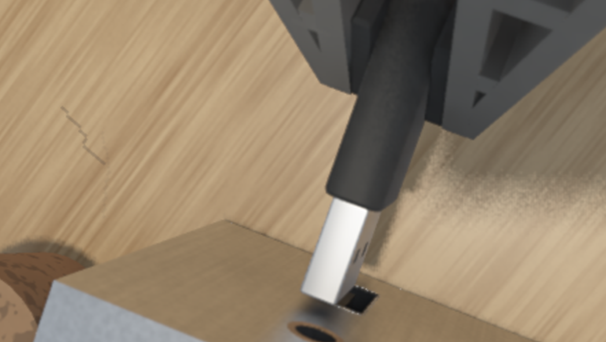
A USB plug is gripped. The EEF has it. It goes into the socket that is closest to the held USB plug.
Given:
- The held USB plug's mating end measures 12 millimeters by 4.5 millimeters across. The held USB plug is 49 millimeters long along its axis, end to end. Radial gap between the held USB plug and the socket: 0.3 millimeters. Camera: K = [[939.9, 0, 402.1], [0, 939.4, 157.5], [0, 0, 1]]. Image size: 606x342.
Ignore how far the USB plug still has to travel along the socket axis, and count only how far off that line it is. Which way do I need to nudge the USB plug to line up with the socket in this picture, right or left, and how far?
Right, 3.2 mm
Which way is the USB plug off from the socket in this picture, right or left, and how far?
Left, 3.2 mm
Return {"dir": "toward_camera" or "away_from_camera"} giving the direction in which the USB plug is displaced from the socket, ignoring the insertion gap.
{"dir": "toward_camera"}
